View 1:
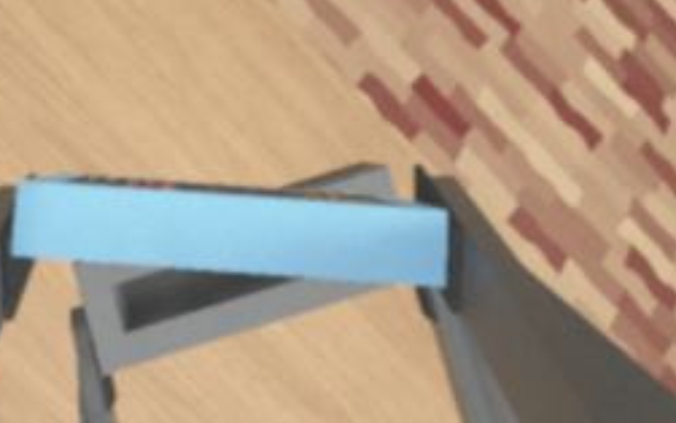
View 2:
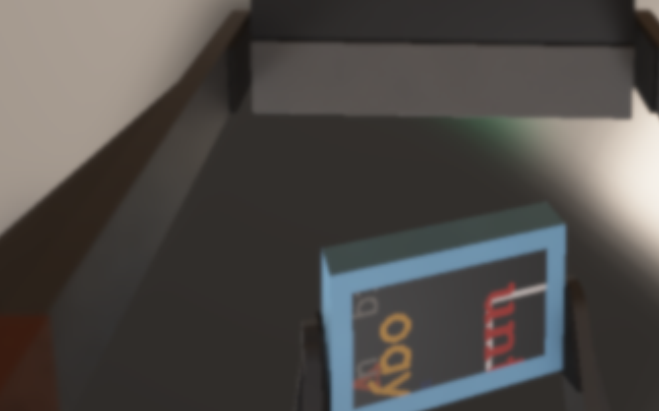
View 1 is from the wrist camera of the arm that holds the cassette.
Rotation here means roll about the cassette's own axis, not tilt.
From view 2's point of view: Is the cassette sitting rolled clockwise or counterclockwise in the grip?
Counterclockwise
